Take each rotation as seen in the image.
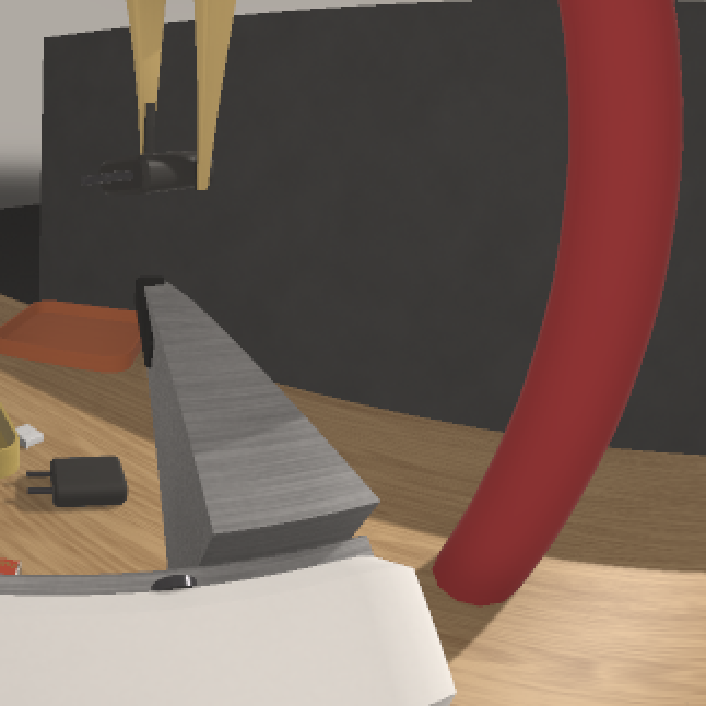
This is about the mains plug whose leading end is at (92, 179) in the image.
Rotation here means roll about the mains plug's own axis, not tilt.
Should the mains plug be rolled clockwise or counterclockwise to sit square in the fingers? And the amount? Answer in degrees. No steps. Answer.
Clockwise, 14.4°
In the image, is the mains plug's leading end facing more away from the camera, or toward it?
Toward
